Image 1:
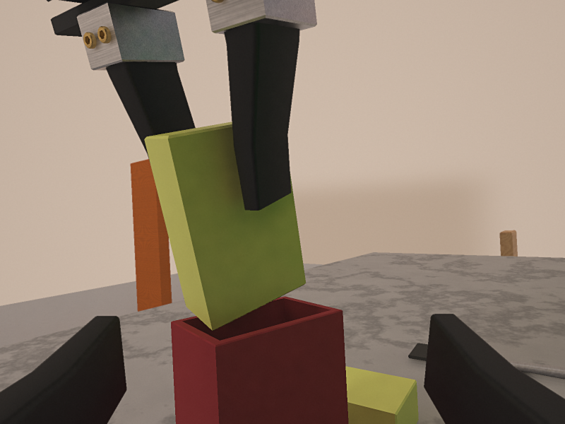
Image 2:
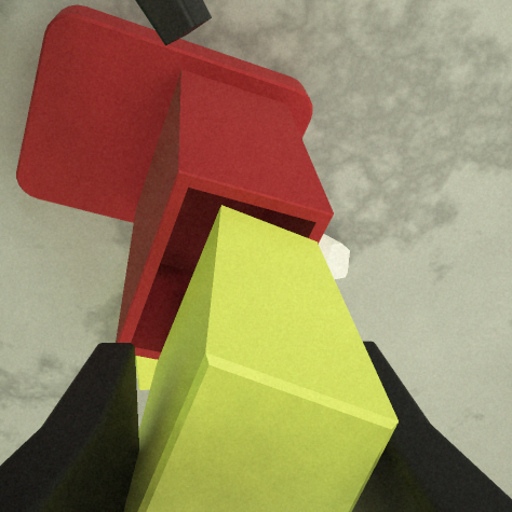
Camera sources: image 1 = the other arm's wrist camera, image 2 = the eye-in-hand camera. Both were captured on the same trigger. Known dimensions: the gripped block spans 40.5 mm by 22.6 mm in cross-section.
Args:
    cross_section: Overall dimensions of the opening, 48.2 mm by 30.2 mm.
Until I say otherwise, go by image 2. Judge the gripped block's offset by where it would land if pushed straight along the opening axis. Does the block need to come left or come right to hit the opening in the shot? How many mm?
Left, 3.6 mm
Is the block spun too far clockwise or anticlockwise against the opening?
clockwise
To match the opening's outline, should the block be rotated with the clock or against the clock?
against
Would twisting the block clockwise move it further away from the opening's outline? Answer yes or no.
Yes
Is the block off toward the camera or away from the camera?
toward the camera
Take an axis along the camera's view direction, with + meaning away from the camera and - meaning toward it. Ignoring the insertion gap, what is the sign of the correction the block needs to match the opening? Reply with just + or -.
+
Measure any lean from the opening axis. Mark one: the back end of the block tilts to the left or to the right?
left
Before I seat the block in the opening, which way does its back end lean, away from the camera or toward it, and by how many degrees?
Toward the camera, by 17 degrees.
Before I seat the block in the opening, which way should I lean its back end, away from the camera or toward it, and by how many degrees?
Away from the camera, by 17 degrees.
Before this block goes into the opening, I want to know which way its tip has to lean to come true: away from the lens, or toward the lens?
Toward the lens
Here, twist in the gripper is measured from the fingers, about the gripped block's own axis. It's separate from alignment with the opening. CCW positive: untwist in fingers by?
+22°
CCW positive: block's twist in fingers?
-22°
